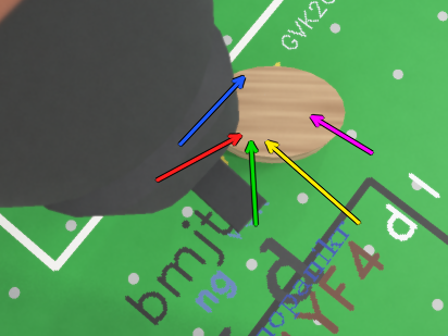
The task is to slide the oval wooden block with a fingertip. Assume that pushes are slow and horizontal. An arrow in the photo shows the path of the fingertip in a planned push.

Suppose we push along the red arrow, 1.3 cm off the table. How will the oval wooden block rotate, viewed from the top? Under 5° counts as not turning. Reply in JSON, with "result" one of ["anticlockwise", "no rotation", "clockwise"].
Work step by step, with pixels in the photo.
The push goes from (157, 180) to (239, 135).
In the photo, it goes mostly right.
The center of mass is at (273, 117).
The push's line passes through the center of mass.
Pushing right, through the center of mass, slides it with almost no turn.
Answer: {"result": "no rotation"}
